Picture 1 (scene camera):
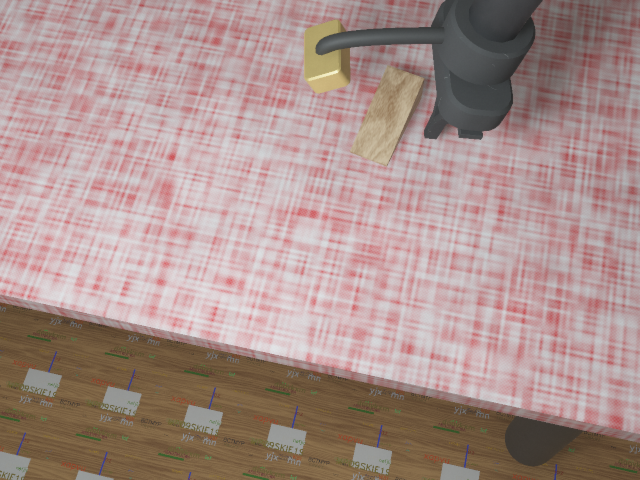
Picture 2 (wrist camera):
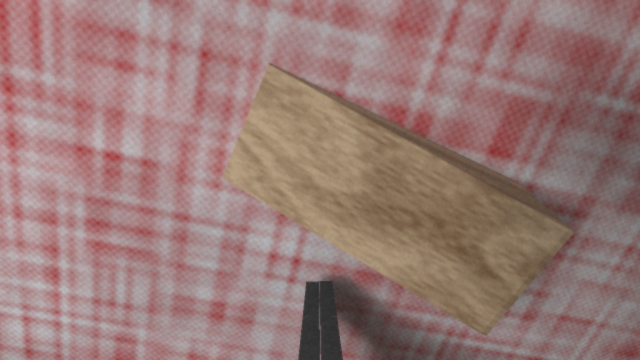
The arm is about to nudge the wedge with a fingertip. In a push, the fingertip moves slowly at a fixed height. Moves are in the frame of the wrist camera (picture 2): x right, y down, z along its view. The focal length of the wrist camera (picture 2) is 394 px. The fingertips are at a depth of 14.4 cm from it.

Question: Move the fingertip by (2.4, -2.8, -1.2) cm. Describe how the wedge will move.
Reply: It slides along with almost no turn.

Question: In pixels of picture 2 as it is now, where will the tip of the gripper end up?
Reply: (390, 219)
